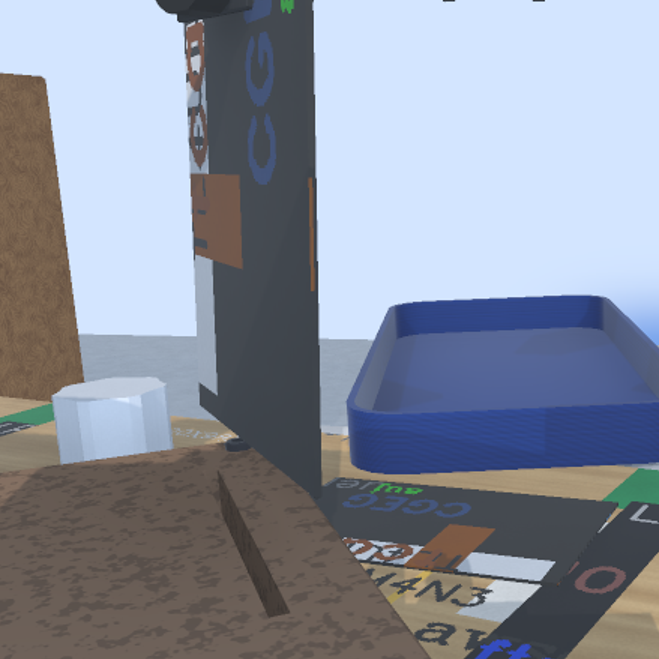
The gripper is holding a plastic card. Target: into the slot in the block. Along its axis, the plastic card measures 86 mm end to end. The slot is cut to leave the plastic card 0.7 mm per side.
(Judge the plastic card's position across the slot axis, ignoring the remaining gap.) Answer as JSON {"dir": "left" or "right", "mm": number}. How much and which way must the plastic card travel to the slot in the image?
{"dir": "left", "mm": 2.8}
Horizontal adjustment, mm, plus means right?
-2.8 mm
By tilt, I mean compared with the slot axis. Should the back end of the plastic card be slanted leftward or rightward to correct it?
It should be slanted leftward.
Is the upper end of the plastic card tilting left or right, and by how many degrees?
Right, 3 degrees
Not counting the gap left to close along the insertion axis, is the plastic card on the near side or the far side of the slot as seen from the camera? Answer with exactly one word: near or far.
far
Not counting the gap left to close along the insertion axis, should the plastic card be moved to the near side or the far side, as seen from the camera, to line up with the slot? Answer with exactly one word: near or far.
near
